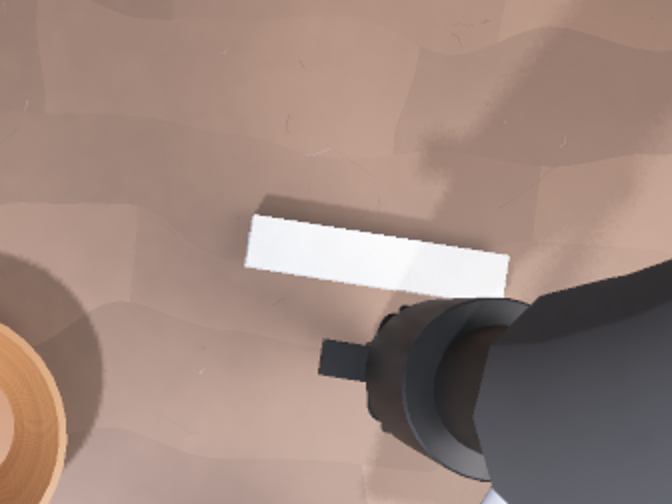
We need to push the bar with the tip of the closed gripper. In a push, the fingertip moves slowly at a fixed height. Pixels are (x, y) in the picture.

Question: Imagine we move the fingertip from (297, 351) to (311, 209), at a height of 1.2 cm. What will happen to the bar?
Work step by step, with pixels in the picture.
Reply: In the picture, it goes mostly up.
The center of mass is at (374, 261).
The push's line passes left of the center of mass.
Pushing up, left of the center of mass, turns it clockwise.
Answer: It slides, and turns clockwise by about 30° (seen from above).
